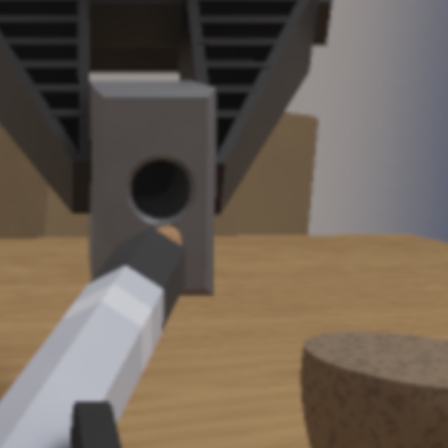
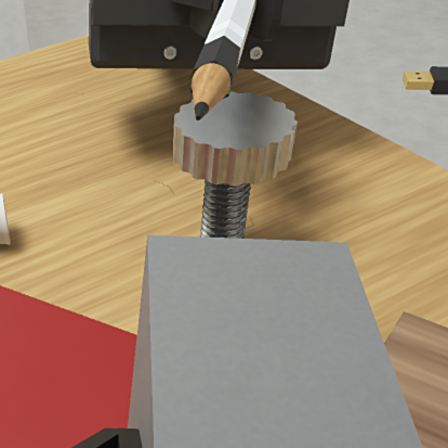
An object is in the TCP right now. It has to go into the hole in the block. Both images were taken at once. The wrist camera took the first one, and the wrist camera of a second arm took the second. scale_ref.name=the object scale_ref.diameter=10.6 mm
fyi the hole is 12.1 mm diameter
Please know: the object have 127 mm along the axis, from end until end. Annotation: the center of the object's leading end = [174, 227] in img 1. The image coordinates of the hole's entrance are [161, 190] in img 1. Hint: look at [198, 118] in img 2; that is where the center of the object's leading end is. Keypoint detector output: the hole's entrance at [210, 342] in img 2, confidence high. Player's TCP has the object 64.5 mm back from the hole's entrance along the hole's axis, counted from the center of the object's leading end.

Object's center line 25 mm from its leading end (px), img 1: [148, 270]
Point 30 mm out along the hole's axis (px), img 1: [173, 208]
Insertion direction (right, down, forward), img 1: [0.06, -0.05, 1.00]
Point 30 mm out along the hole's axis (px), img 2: [195, 219]
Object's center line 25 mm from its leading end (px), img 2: [212, 79]
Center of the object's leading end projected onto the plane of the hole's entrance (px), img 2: [230, 337]
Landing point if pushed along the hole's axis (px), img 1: [147, 183]
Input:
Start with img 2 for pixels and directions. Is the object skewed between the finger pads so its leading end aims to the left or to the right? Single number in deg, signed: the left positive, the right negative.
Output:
16
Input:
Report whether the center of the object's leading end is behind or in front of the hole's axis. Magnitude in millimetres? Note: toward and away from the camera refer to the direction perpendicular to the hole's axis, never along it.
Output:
In front, 0.5 mm
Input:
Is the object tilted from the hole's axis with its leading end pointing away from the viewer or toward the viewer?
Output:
Toward
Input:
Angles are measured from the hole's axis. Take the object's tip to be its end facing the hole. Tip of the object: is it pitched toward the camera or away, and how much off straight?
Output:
Toward, 9°
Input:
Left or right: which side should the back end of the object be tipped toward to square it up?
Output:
Left
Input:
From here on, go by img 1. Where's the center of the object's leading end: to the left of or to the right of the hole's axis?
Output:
Left
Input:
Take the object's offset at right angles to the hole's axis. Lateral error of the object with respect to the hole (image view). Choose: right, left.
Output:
Left
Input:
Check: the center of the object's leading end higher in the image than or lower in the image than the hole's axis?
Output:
Higher
